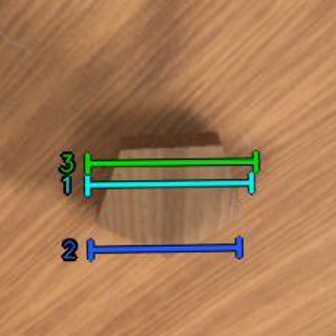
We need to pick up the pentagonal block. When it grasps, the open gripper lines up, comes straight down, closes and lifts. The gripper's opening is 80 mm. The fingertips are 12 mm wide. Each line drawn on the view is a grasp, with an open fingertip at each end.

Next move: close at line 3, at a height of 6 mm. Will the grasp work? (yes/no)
yes
